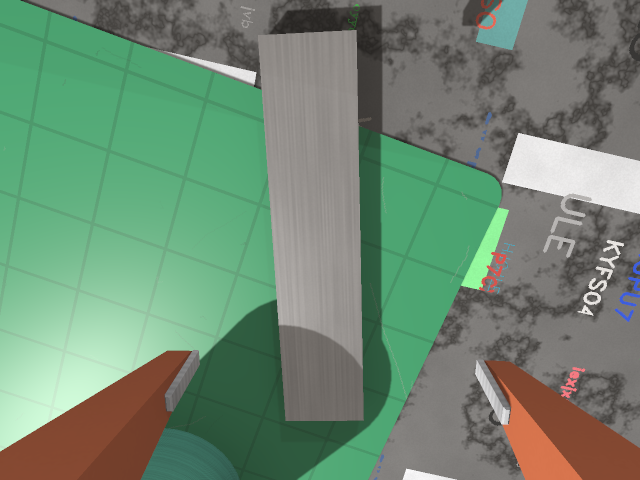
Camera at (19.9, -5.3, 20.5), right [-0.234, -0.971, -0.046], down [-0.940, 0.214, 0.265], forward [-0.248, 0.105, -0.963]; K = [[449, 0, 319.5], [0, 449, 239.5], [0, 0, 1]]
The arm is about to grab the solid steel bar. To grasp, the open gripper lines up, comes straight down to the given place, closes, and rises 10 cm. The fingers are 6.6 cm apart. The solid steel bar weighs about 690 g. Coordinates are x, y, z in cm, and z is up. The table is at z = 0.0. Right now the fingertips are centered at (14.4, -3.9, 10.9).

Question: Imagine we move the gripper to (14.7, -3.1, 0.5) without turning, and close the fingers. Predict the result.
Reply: It's held firmly, and lifts cleanly.

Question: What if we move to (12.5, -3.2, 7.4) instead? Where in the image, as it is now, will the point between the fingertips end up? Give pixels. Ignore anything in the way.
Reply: (327, 360)

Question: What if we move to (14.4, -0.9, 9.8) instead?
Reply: (226, 360)

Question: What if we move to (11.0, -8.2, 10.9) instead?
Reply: (532, 449)

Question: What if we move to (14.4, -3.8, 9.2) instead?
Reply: (330, 329)

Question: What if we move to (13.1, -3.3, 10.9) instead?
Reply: (322, 411)

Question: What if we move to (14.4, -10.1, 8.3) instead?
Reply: (549, 272)
